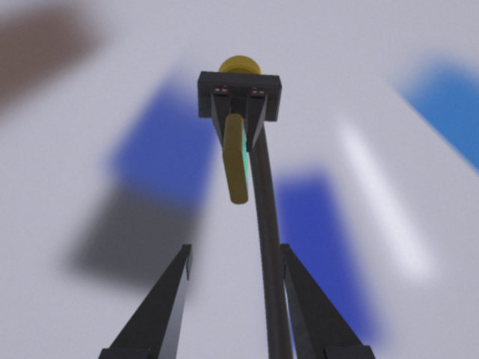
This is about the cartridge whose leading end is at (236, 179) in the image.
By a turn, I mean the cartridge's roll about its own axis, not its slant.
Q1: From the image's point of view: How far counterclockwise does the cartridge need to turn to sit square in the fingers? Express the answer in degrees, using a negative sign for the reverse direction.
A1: -10
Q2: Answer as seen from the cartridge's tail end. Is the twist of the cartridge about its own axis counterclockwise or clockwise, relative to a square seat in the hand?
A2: clockwise
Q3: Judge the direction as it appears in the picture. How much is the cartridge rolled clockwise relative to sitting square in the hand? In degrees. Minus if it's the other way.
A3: -10
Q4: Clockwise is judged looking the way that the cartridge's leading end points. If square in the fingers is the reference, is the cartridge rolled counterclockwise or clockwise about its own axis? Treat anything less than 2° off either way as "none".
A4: clockwise
